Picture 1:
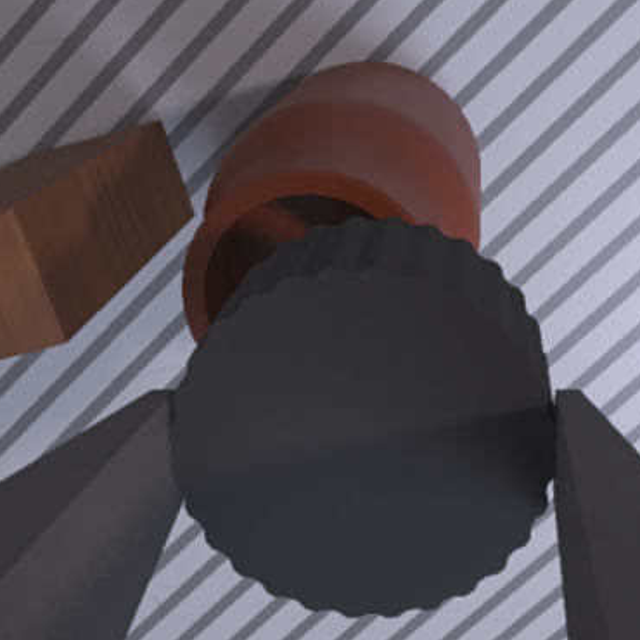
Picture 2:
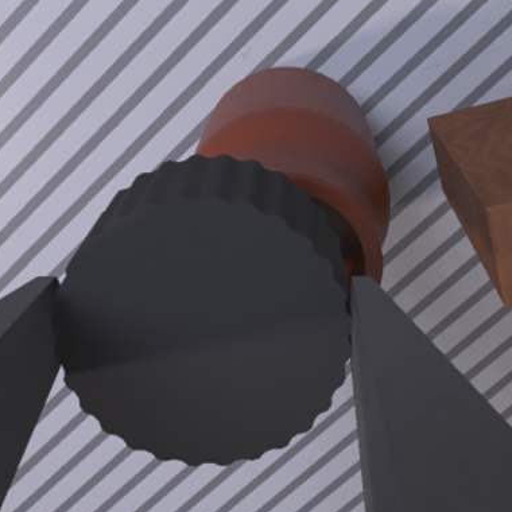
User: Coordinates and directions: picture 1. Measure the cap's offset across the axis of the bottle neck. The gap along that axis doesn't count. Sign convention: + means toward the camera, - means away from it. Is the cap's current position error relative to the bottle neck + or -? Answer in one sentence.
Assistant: The error is -.
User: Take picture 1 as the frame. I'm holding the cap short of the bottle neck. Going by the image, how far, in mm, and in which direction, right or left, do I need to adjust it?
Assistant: 12.7 mm, left
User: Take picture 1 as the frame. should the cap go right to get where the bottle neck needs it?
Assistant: no
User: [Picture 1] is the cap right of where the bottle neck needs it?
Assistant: yes
